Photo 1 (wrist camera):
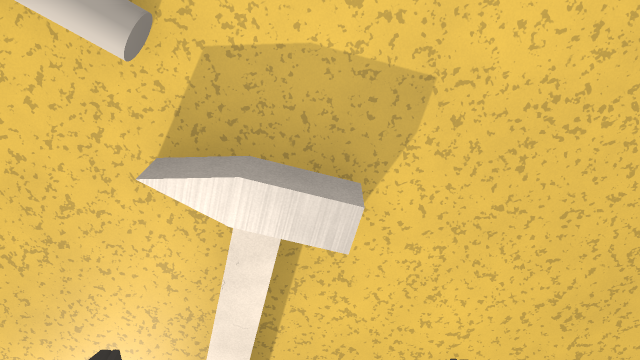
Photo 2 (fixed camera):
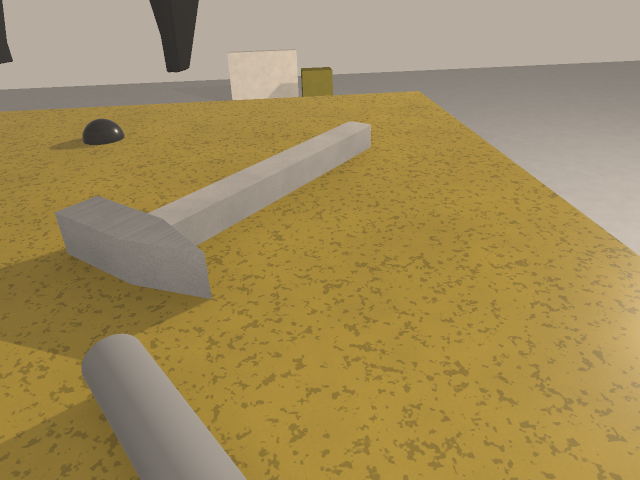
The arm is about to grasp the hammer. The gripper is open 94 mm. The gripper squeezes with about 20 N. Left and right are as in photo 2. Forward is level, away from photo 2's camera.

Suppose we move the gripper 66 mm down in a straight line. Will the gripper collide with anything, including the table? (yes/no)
no
